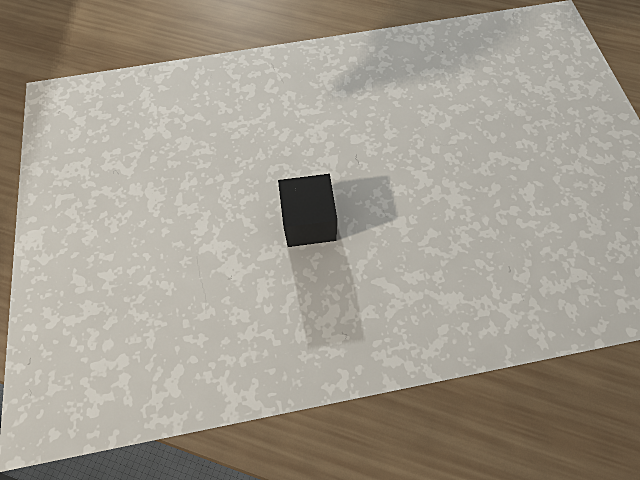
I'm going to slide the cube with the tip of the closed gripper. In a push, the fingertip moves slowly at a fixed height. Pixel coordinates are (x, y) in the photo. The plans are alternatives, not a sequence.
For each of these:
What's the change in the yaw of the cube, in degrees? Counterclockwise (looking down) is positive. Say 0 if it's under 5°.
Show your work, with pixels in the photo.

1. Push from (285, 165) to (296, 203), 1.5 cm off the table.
Center of mass: (308, 211)
Looking along the push, its line passes 0.7 cm right of the center of mass.
Pushing on the right turns it counterclockwise.
Answer: 9

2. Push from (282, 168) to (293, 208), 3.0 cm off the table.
Center of mass: (308, 211)
Looking along the push, its line passes 1.1 cm right of the center of mass.
Pushing on the right turns it counterclockwise.
Answer: 31
